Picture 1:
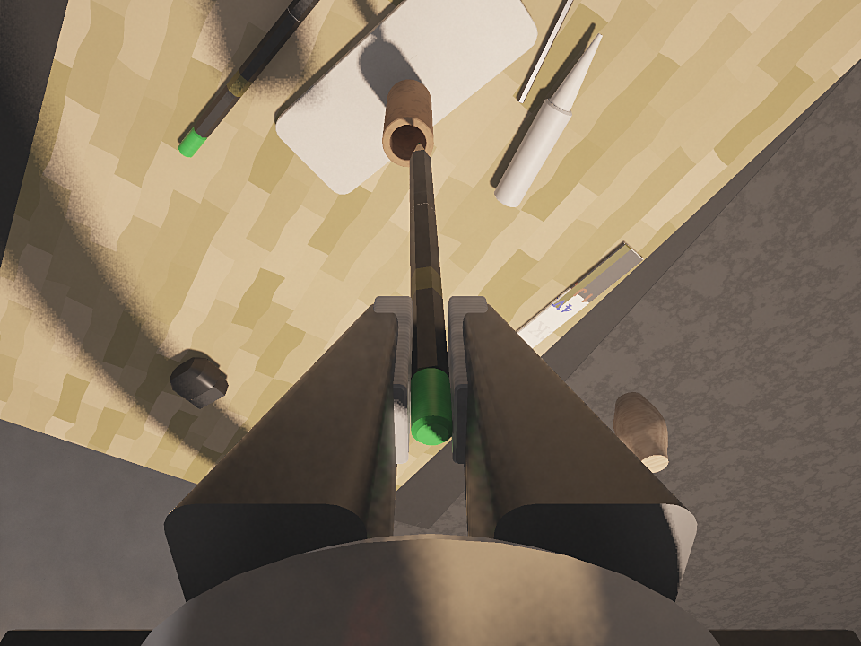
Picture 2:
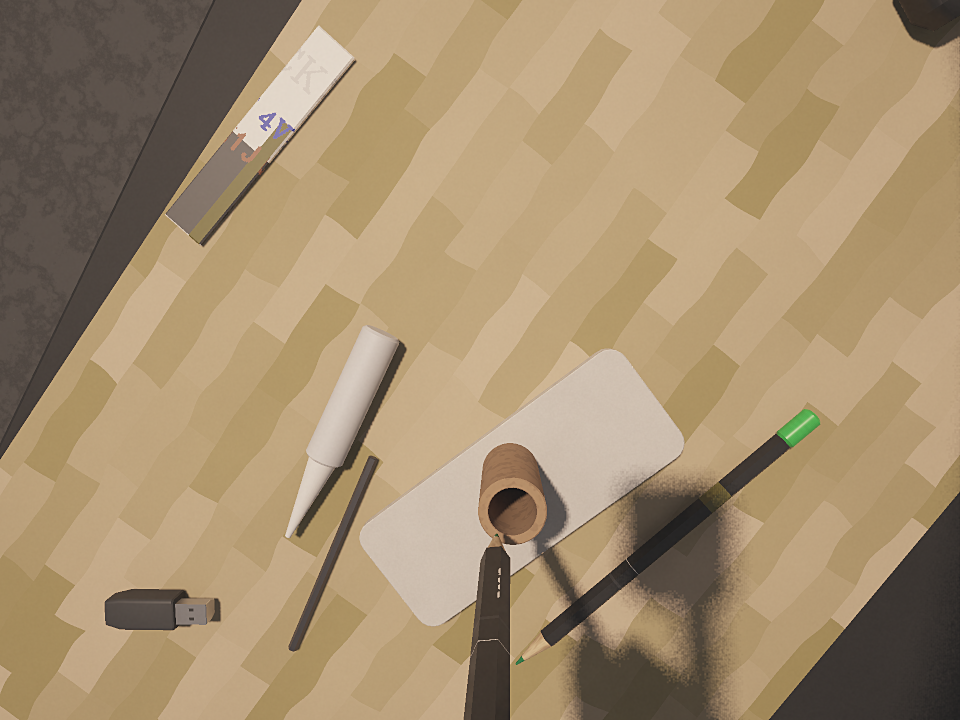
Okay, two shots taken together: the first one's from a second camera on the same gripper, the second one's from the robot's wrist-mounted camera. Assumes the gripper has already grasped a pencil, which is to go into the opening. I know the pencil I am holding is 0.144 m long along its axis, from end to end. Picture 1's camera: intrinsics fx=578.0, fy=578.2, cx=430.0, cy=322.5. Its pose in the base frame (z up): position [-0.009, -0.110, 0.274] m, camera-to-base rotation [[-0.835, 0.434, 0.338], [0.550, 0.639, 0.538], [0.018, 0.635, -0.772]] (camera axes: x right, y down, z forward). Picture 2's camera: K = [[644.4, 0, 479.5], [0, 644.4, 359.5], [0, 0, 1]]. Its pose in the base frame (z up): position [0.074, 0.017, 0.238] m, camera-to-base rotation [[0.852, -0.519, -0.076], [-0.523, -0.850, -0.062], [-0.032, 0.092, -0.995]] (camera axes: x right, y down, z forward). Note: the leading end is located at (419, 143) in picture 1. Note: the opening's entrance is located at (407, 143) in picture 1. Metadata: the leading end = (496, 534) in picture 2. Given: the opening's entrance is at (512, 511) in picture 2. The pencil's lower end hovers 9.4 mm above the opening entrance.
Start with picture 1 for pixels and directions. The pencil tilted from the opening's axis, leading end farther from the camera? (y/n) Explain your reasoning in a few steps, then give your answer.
Leading end at (419, 143)
50 mm back along its center line: (422, 201)
If it were straight, that would be at (419, 207)
The difference has a component of 5.7 px closer to the camera
At about 2.92 px/mm, that's 5.7 / 2.92 = 2.0 mm
Its rear end leans asin(2.0 / 50) = 2° that way, so its leading end points farther from the camera
Final answer: Yes
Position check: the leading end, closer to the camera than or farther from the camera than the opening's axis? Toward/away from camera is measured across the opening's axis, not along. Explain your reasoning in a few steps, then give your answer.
Picture 1: leading end at (419, 143), opening at (407, 143)
Picture 2: leading end at (496, 534), opening at (512, 511)
Let g be the gap along the axis, d the offset away from picture 1's camera, and s the offset to the right in picture 1
s ≈ 4.4 mm
In picture 1 it looks 0.0 mm out along the axis: 0.38 g + 0.93 d - 0.02 s = 0.0
In picture 2 it looks 6.0 mm out along the axis: 0.32 g - 0.94 d - 0.11 s = 6.0
Solving: g = 9.3 mm, d = -3.7 mm
Final answer: Closer
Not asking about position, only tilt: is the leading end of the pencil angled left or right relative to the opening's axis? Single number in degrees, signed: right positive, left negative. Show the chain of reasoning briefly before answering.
Leading end at (419, 143)
50 mm back along its center line: (422, 201)
If it were straight, that would be at (419, 207)
The difference has a component of 2.1 px right
At about 3.24 px/mm, that's 2.1 / 3.24 = 0.6 mm
Its rear end leans asin(0.6 / 50) = 1° that way, so its leading end points left
Final answer: -1
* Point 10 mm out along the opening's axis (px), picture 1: (407, 153)
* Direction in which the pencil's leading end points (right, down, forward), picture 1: [-0.03, -0.61, 0.80]
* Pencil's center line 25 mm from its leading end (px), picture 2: (494, 575)
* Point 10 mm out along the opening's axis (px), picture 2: (513, 523)
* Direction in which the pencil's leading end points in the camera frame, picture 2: [0.05, -0.13, 0.99]
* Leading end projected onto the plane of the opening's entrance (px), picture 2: (496, 523)
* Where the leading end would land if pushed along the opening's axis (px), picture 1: (419, 134)
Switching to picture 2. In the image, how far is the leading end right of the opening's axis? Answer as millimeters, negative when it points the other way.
-4.7
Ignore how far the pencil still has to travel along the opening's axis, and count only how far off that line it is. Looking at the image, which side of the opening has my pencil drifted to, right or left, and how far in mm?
Left, 4.7 mm
